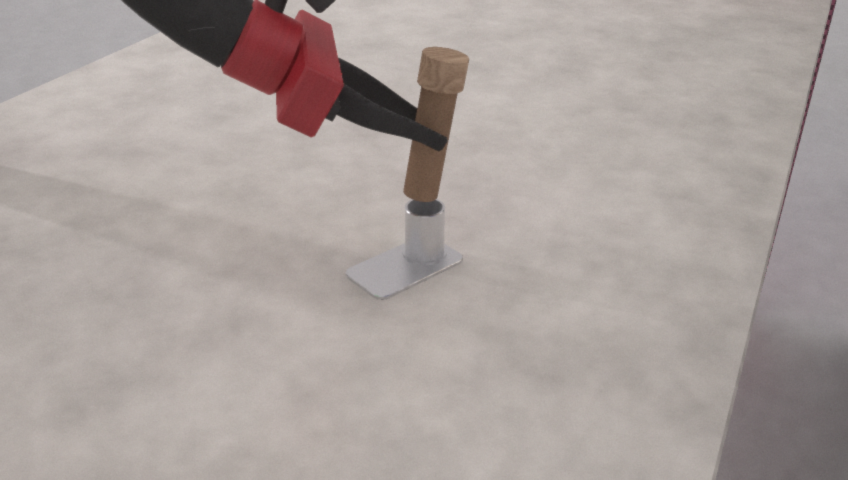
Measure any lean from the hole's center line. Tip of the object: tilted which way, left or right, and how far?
9° to the left
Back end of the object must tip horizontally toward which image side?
Left
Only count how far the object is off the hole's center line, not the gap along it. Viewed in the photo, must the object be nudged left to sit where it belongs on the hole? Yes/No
No
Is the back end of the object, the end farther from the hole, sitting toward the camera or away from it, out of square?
Away from it
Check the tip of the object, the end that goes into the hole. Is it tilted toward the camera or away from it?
Toward the camera
